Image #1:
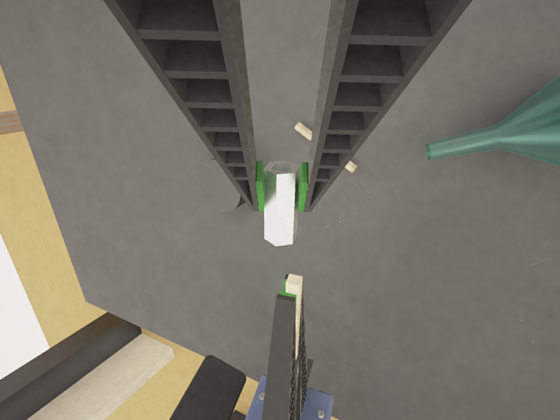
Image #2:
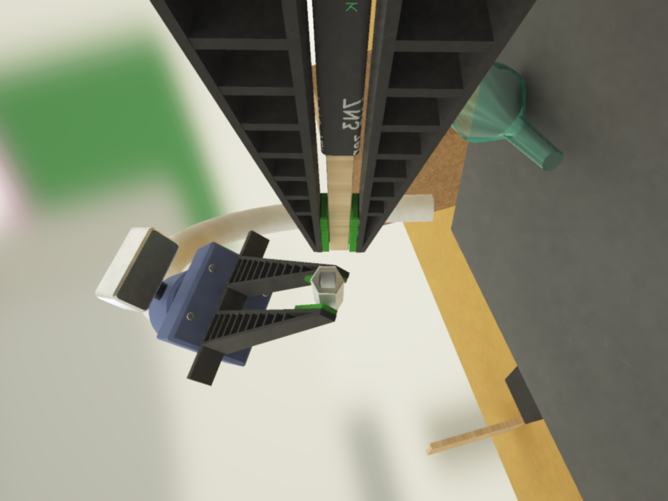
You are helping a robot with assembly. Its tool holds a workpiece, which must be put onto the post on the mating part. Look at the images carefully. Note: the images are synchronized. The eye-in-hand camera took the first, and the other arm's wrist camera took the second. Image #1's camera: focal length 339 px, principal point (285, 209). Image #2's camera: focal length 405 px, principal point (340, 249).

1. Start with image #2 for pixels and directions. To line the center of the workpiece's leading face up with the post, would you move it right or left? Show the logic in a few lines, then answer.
Leading end at (327, 279), post at (339, 241)
Gap along the axis ≈ 25.4 mm
Pushed straight on, it lands at (325, 256)
Its miss has a component of 14.0 px left
Scale that way ≈ 2.91 px/mm
Offset = 14.0 / 2.91 = 4.8 mm
So: right
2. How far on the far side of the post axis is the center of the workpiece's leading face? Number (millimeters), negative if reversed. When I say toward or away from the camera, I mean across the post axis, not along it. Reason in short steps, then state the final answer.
Image #2: leading end at (327, 279), post at (339, 241)
Image #1: leading end at (280, 237), post at (294, 279)
Let g be the gap along the axis, d the offset away from image #2's camera, and s the offset to the right in image #2
s ≈ -4.8 mm
In image #2 it looks 15.2 mm out along the axis: 0.4 g - 0.92 d - 0.04 s = 15.2
In image #1 it looks 16.7 mm out along the axis: 0.74 g - 0.18 d + 0.65 s = 16.7
Solving: g = 25.5 mm, d = -5.2 mm
So: -5.2
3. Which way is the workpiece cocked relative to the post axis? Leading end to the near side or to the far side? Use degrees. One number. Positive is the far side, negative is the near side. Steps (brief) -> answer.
Leading end at (327, 279)
30 mm back along its center line: (328, 300)
If it were straight, that would be at (328, 300)
The difference has a component of 0.0 px to the far side
At about 2.08 px/mm, that's 0.0 / 2.08 = 0.0 mm
Its rear end leans asin(0.0 / 30) = 0° that way
So: 0
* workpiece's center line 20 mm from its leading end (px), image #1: (281, 194)
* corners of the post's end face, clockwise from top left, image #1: (289, 273), (302, 276), (299, 285), (285, 282)
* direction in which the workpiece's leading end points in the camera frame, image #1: [-0.02, 0.86, 0.51]
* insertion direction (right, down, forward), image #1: [-0.02, 0.86, 0.51]
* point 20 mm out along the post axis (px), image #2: (339, 262)
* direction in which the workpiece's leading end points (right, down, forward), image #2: [0.01, -0.38, -0.92]
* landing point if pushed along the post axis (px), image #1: (279, 283)
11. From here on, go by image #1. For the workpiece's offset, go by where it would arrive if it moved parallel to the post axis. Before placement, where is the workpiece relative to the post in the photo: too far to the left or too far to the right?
It's too far to the left.
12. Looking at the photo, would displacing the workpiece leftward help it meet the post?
No
